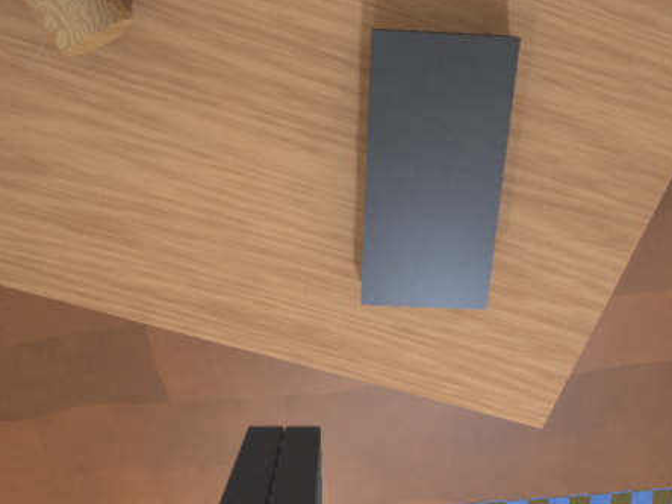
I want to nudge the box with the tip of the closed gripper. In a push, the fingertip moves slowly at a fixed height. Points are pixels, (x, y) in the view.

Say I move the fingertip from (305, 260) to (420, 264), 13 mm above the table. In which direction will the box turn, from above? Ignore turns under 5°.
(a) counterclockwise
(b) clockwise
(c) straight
a
